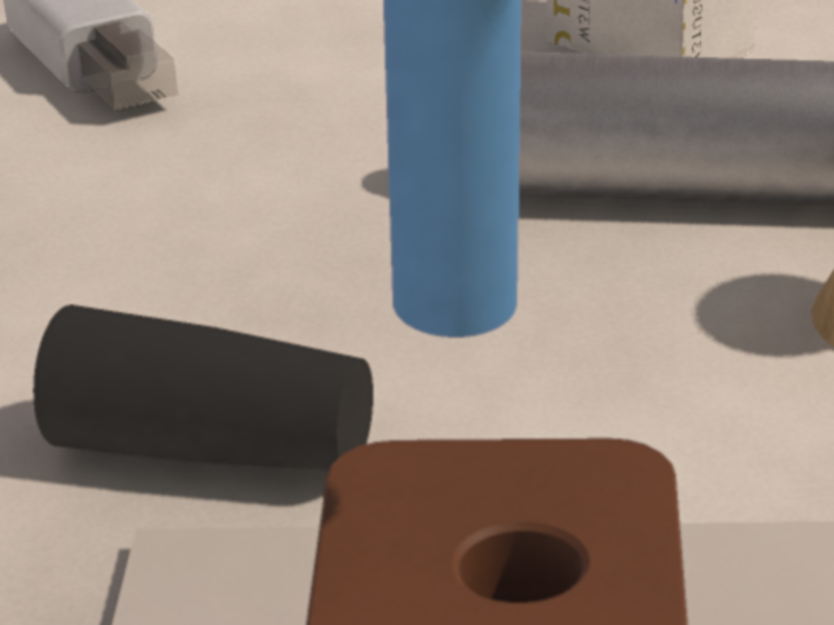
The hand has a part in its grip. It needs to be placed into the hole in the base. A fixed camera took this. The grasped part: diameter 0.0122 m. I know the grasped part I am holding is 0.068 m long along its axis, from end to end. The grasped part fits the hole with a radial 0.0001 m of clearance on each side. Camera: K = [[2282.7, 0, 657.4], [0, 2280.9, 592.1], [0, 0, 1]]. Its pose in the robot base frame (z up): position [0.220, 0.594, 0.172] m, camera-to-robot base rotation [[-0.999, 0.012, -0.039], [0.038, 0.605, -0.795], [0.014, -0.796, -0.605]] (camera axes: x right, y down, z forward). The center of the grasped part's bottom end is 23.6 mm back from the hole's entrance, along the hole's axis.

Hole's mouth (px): [520, 561]
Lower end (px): [454, 301]
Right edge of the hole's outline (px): [582, 559]
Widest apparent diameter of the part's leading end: 124 px
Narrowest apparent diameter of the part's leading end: 70 px
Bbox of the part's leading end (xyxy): [392, 267, 516, 337]
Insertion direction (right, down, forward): [-0.01, 0.80, 0.60]
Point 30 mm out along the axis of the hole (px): [513, 301]
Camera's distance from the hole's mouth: 23.0 cm
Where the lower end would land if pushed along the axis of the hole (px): [463, 499]
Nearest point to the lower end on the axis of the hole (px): [515, 360]
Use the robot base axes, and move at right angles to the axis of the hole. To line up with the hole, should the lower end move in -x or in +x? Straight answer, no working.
-x
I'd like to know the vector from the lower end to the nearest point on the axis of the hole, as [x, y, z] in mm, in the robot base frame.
[-6.0, 11.1, 0.0]
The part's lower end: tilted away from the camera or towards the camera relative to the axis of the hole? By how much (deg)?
4.3 degrees away
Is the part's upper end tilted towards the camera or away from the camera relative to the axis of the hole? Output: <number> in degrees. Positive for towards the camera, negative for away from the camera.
4.3
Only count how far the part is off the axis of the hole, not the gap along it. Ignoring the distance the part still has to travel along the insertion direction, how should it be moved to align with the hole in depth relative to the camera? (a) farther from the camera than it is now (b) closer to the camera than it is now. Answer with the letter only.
b
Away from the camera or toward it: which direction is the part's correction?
Toward the camera.
